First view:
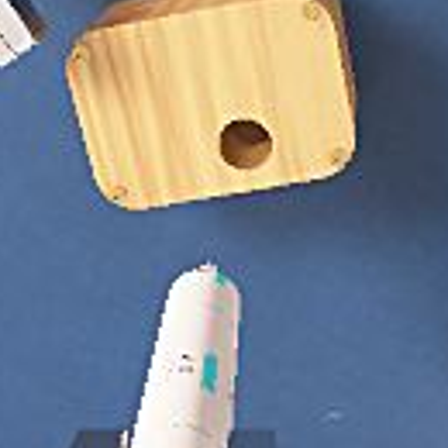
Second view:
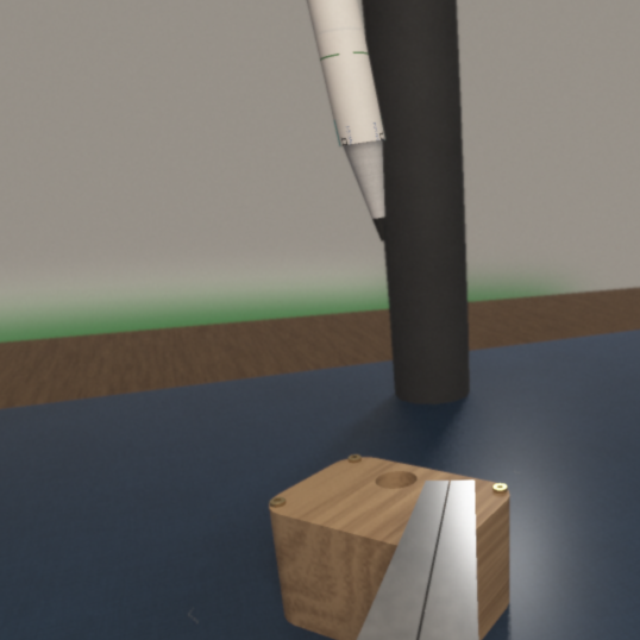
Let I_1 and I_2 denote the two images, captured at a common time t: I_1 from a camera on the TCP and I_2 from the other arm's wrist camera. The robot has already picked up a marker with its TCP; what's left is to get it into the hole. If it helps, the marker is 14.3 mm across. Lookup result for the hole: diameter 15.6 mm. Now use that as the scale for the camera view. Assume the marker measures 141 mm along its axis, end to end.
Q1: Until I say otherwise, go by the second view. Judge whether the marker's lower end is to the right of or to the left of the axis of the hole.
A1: right

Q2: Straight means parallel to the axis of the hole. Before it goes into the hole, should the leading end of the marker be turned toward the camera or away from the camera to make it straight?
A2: toward

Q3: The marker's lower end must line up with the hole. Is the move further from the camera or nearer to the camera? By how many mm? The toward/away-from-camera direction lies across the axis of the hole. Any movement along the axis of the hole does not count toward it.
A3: nearer, 0.9 mm

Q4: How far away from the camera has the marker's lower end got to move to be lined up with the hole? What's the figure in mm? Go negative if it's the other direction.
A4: -0.9

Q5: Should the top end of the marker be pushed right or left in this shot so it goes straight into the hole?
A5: Right.

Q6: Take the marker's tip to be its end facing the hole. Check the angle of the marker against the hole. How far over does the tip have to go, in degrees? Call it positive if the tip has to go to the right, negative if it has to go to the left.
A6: -8°
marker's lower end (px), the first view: (210, 264)
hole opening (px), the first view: (245, 144)
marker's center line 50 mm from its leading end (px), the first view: (199, 333)
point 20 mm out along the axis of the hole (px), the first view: (238, 166)
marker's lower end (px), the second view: (383, 240)
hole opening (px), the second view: (396, 479)
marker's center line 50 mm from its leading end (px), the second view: (347, 72)
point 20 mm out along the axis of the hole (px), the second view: (392, 429)
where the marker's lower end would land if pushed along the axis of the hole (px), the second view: (398, 478)
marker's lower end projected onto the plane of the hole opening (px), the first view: (245, 149)
